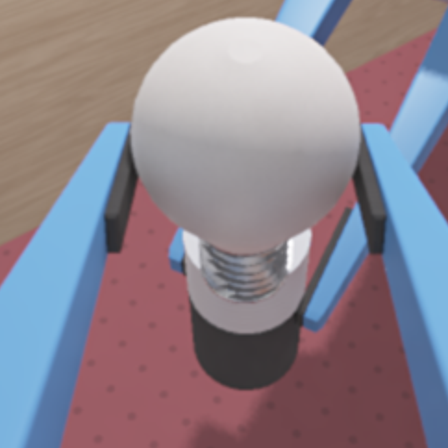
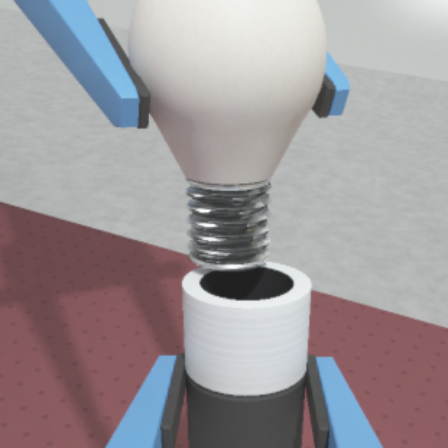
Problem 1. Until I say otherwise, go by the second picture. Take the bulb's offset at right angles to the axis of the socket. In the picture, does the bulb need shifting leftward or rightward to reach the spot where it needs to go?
It needs shifting rightward.

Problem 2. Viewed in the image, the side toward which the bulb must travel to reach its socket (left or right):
Right

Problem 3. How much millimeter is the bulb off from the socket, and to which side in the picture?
3.6 mm to the left

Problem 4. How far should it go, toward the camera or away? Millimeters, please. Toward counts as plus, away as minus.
+8.4 mm

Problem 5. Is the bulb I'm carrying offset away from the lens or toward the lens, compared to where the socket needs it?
It's offset away from the lens.
